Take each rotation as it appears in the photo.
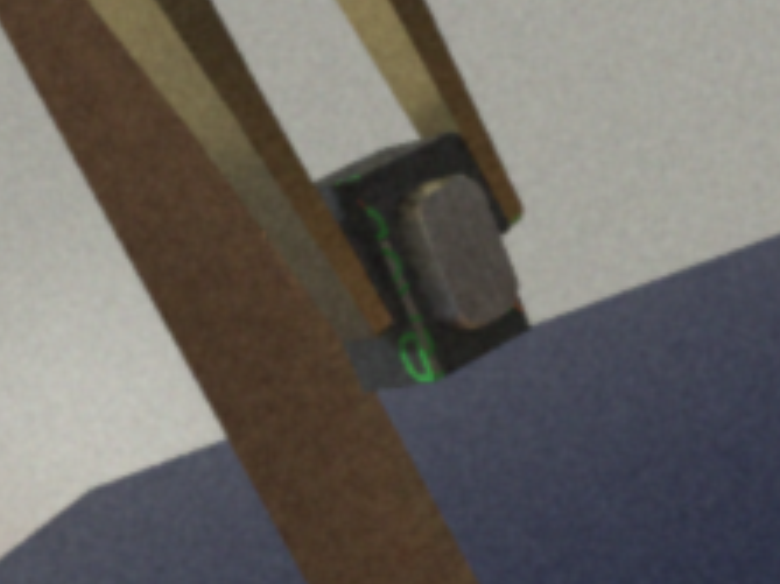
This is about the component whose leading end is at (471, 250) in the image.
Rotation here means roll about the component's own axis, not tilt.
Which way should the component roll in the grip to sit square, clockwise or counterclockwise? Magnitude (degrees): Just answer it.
10.3° counterclockwise

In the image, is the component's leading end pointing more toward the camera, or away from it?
toward
